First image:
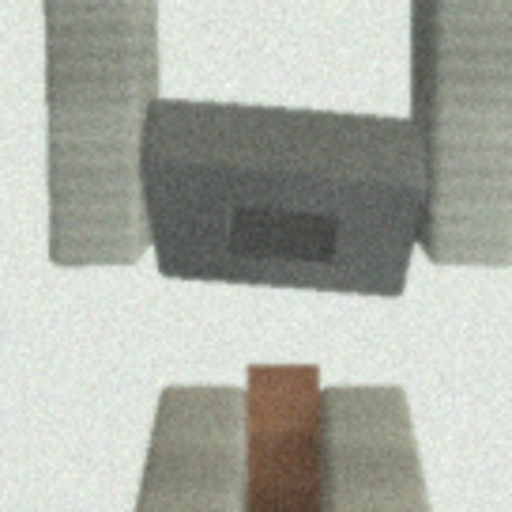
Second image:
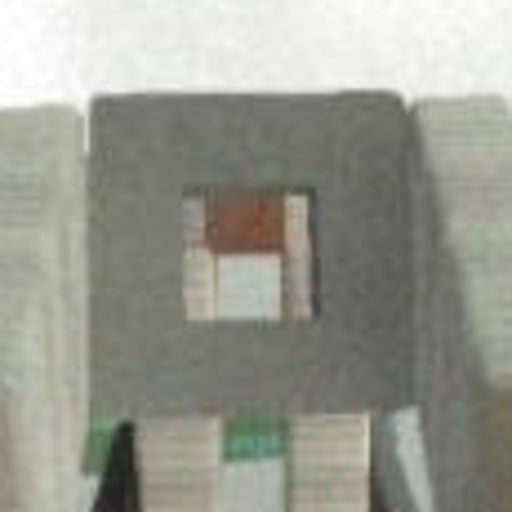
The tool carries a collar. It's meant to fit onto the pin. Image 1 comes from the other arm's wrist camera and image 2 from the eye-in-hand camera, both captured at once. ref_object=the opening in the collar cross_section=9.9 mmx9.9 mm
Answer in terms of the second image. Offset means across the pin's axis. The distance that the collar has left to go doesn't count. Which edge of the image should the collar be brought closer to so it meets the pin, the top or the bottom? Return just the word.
top
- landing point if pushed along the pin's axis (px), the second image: (245, 248)
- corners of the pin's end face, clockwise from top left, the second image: (208, 182), (284, 180), (285, 255), (210, 257)
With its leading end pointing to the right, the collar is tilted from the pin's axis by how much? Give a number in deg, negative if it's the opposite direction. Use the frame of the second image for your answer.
-4.8
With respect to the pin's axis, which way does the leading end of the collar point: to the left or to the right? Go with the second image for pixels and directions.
left
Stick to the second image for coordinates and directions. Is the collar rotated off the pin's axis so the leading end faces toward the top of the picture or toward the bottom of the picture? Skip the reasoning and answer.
down
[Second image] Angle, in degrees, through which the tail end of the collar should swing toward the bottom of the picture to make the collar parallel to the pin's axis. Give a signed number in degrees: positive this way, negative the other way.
11.8
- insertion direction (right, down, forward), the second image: [0.02, 0.00, 1.00]
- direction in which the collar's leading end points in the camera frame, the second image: [-0.07, 0.20, 0.98]
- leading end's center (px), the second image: (245, 260)
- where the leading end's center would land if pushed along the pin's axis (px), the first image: (281, 366)
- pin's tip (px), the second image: (247, 218)
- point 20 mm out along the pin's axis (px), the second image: (246, 237)
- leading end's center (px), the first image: (281, 235)
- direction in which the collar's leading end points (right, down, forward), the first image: [-0.09, 0.94, -0.33]
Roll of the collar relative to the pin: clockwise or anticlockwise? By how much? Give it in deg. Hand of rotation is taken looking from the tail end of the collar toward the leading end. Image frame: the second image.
0.0°
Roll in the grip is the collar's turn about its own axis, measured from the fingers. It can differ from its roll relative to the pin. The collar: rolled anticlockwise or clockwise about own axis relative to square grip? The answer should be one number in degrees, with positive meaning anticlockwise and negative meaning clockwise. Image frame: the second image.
0.5
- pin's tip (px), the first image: (283, 370)
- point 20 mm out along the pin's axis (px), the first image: (283, 155)
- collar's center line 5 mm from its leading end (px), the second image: (250, 253)
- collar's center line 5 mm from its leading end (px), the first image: (286, 186)
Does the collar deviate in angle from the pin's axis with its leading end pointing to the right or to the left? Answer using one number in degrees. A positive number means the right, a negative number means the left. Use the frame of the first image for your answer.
-5.1
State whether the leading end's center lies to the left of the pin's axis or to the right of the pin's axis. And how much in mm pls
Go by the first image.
left, 0.2 mm
